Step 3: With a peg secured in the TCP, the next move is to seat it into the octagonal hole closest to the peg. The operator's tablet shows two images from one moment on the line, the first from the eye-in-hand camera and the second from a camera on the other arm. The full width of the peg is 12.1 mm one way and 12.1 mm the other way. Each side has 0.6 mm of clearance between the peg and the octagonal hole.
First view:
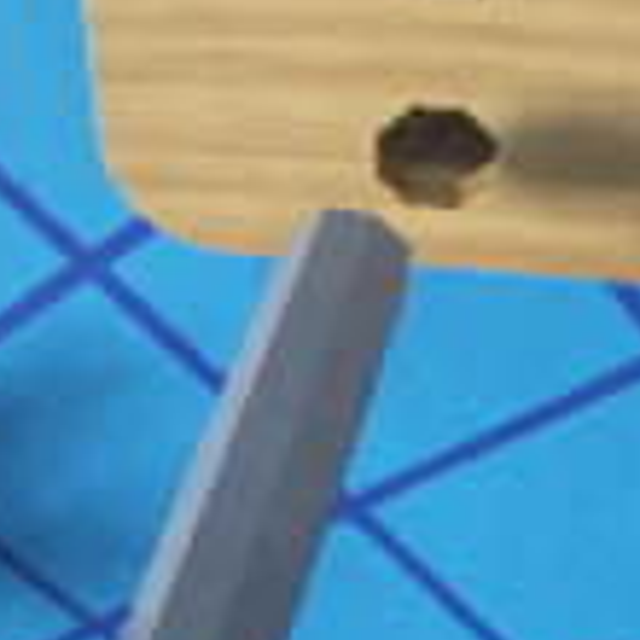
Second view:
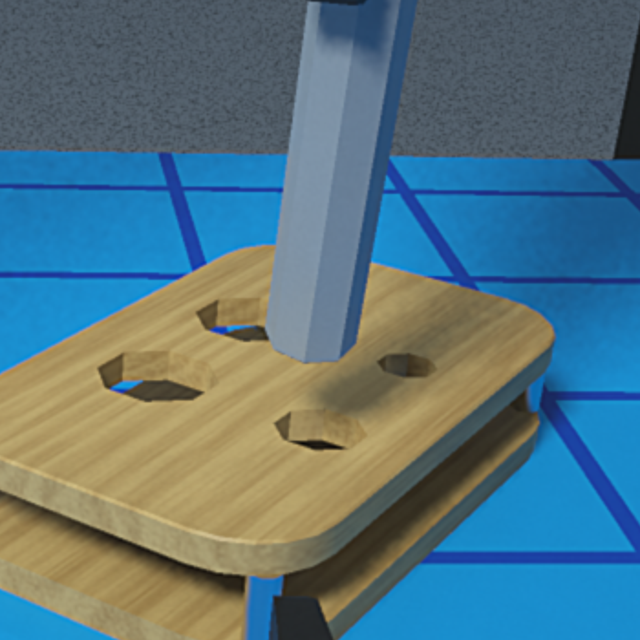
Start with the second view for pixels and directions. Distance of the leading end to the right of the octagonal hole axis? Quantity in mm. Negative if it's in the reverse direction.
-3.0

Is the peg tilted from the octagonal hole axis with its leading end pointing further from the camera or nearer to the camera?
Further

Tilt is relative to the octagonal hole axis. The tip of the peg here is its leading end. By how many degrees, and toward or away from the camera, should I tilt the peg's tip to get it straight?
12 degrees, toward the camera.

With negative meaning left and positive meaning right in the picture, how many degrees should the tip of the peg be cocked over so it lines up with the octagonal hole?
2°

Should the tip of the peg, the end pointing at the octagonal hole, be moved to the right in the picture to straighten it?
Yes

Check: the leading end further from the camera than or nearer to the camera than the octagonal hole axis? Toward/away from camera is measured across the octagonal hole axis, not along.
Nearer

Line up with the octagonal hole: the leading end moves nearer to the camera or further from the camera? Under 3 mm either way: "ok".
Further
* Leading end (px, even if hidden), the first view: [354, 249]
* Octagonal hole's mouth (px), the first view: [436, 158]
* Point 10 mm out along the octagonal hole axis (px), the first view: [431, 210]
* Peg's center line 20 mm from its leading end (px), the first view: [298, 396]
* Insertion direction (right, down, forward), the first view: [0.12, -0.76, 0.64]
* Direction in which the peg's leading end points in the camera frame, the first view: [0.28, -0.81, 0.51]
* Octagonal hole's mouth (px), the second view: [320, 429]
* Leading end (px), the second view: [309, 340]
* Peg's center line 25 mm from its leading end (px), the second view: [333, 187]
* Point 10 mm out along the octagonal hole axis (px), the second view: [327, 369]
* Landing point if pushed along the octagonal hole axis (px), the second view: [298, 447]
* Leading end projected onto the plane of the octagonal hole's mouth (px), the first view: [368, 156]
